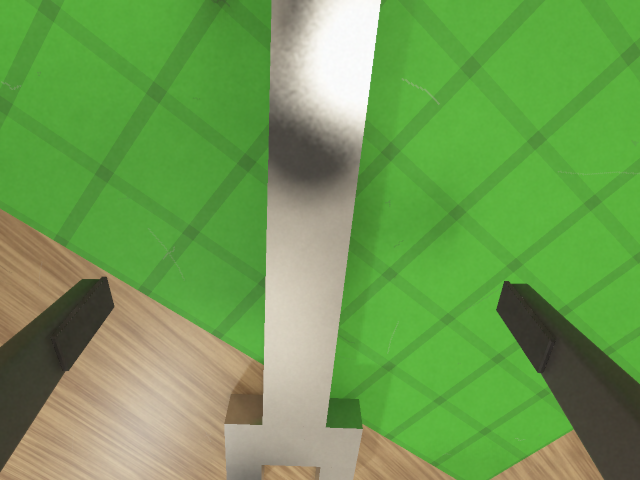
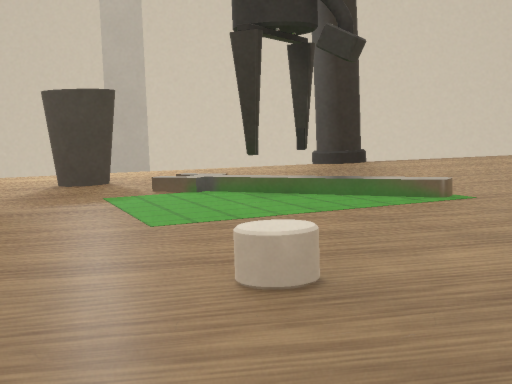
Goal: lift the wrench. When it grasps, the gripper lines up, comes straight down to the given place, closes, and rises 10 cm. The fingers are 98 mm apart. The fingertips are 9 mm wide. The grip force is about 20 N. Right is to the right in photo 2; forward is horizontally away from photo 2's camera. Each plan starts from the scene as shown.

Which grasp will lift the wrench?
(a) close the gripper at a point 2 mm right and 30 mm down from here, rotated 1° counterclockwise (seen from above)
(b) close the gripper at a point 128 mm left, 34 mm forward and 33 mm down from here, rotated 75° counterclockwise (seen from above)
(a)

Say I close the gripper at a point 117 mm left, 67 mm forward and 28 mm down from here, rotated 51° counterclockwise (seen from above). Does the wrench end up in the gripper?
No.

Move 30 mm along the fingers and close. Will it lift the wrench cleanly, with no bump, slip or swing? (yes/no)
yes

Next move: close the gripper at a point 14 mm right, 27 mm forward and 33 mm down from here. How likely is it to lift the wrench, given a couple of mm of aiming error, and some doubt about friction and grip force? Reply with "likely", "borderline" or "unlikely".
likely

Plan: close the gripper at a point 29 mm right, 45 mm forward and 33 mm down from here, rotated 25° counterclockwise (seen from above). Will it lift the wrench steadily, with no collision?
No

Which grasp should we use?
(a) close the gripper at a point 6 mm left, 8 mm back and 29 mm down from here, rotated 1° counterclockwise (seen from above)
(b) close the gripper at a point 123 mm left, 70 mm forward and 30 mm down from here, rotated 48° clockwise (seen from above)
(a)
